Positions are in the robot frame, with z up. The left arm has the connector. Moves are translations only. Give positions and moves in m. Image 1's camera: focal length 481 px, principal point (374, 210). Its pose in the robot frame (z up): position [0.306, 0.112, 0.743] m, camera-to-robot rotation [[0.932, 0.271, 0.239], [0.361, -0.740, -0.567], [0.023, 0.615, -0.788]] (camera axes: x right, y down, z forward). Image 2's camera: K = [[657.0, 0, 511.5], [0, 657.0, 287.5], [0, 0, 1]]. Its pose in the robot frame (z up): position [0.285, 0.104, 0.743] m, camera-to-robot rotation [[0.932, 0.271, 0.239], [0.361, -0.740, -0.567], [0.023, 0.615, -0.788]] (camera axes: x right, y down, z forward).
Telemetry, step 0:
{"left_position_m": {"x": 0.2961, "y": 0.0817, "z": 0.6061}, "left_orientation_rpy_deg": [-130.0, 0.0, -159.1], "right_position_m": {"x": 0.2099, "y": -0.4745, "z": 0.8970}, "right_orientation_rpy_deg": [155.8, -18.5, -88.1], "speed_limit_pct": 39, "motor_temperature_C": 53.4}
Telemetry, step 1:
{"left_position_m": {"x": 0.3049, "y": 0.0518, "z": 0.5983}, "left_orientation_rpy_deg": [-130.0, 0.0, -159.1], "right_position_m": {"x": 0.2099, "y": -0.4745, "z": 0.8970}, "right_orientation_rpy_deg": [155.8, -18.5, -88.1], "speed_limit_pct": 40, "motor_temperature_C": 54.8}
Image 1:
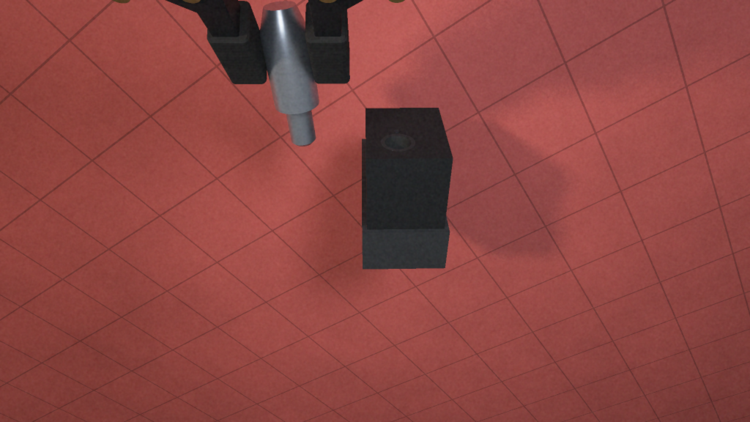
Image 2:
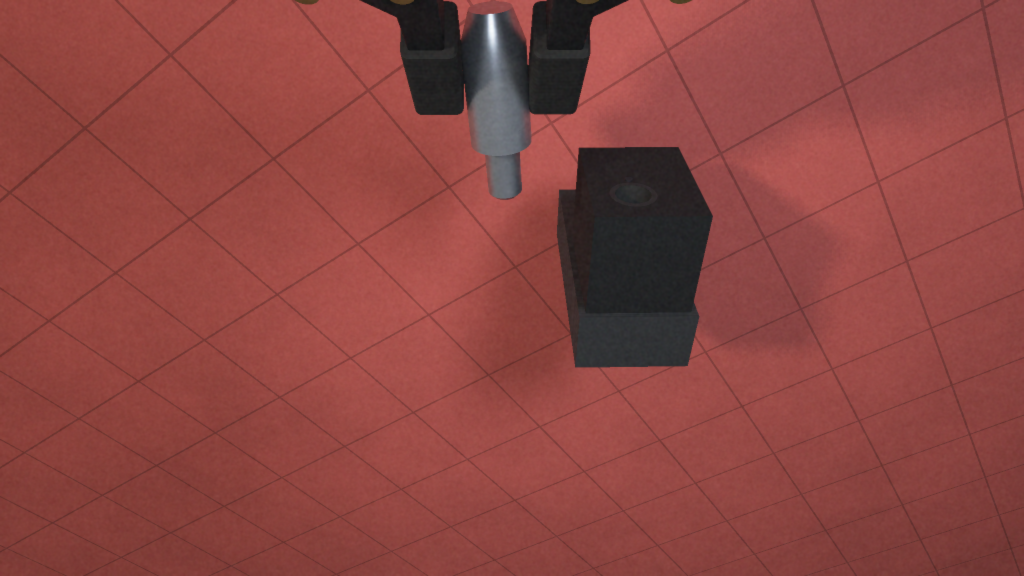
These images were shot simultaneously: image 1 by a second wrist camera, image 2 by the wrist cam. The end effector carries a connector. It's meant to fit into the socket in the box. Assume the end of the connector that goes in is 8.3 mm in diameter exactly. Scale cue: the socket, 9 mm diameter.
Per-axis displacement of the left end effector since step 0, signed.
{"x": 0.0088, "y": -0.0299, "z": -0.0078}
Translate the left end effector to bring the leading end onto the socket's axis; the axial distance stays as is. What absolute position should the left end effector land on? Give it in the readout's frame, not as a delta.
{"x": 0.3344, "y": 0.0631, "z": 0.5983}
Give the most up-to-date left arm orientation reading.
[-130.0, 0.0, -159.1]
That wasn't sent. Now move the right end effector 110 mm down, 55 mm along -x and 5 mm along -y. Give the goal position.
{"x": 0.1549, "y": -0.4795, "z": 0.7870}
